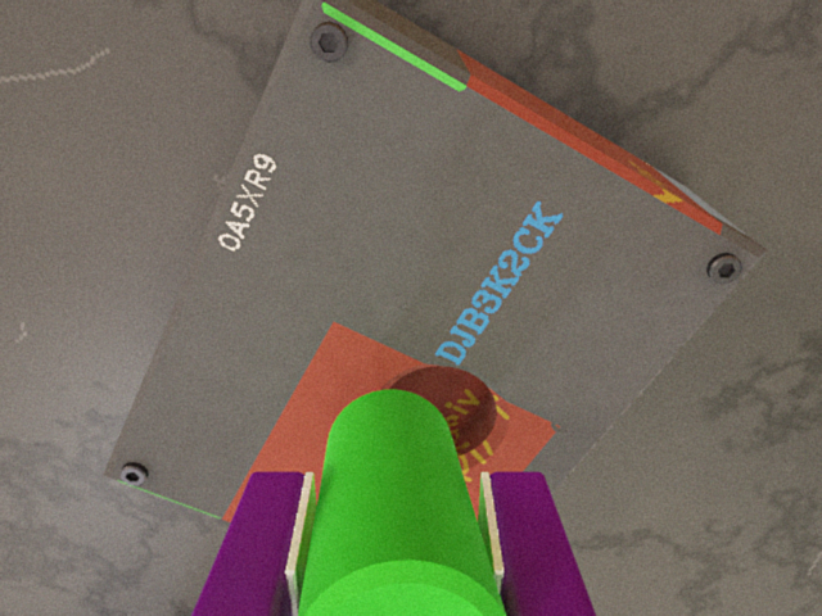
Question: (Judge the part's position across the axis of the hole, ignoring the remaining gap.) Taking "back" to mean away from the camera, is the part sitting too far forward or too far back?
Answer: too far forward
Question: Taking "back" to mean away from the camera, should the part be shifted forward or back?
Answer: back
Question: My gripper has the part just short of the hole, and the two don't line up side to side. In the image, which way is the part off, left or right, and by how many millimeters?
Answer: Left, 8.8 mm
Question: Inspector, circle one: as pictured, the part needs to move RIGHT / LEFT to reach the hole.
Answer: Right
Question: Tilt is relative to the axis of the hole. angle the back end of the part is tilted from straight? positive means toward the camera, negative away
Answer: +17°
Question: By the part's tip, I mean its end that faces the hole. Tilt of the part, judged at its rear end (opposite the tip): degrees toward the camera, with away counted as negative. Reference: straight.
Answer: 17°
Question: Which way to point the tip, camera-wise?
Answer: Toward the camera.
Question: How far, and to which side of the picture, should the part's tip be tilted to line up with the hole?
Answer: 4° to the right
